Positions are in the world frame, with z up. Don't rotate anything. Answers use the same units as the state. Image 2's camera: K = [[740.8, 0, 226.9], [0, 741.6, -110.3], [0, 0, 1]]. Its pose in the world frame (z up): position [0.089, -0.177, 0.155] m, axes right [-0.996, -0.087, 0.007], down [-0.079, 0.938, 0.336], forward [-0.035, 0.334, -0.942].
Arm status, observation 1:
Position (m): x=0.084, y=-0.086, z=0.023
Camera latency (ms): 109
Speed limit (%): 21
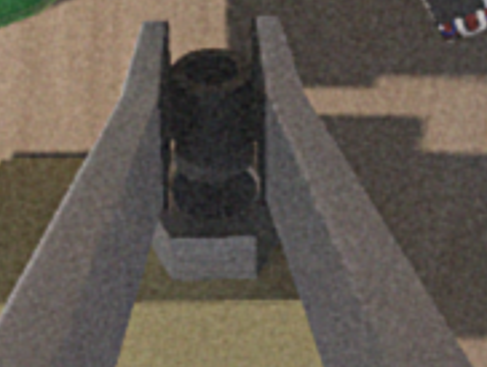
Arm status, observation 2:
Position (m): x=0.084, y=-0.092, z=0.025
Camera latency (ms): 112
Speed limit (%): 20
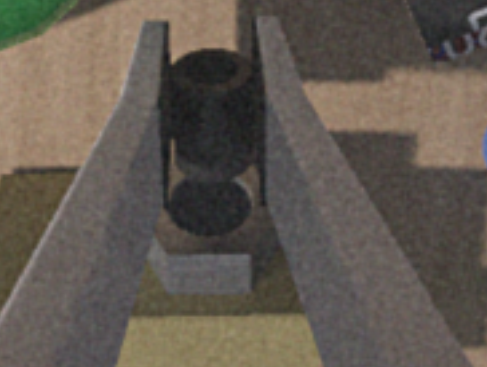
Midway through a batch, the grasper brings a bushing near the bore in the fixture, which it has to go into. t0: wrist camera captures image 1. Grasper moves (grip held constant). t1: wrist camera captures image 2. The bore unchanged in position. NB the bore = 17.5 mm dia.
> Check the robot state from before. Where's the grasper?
x=0.084, y=-0.092, z=0.025
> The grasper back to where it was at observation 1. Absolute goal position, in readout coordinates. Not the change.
x=0.084, y=-0.086, z=0.023
